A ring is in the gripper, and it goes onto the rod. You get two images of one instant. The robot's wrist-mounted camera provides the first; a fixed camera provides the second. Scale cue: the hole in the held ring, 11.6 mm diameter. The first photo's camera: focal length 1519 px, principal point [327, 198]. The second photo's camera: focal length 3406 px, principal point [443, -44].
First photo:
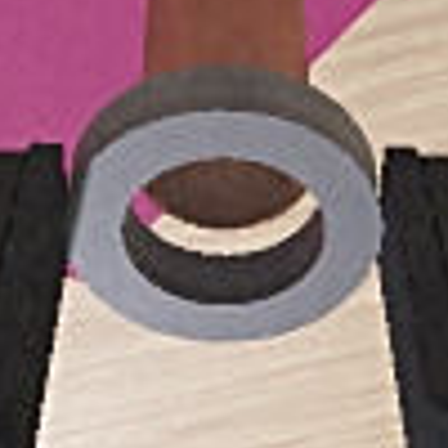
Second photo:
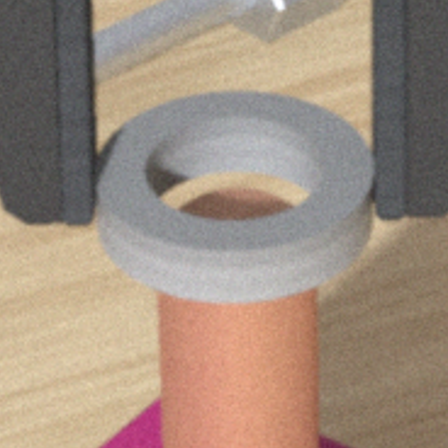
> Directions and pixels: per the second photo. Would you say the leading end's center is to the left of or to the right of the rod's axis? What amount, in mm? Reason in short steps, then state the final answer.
Leading end at [235, 222], rod at [236, 223]
Gap along the axis ≈ 0.2 mm
Pushed straight on, it lands at [235, 224]
Its miss has a component of 0.4 px to the left
Scale that way ≈ 15.32 px/mm
Offset = 0.4 / 15.32 = 0.0 mm
Answer: 0.0 mm
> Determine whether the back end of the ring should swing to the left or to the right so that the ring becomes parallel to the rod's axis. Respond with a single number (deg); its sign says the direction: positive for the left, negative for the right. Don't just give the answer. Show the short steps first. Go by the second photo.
Leading end at [235, 222]
10 mm back along its center line: [233, 96]
If it were straight, that would be at [233, 96]
The difference has a component of 0.0 px to the right
At about 15.7 px/mm, that's 0.0 / 15.7 = 0.0 mm
Its back end leans asin(0.0 / 10) = 0° that way
Answer: 0
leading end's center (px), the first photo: [224, 183]
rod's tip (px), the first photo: [225, 180]
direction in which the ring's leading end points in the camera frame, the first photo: [-0.04, -0.67, 0.74]
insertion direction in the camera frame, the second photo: [-0.01, 0.85, 0.53]
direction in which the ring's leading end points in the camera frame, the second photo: [-0.01, 0.85, 0.53]
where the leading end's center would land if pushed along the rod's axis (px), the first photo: [224, 182]
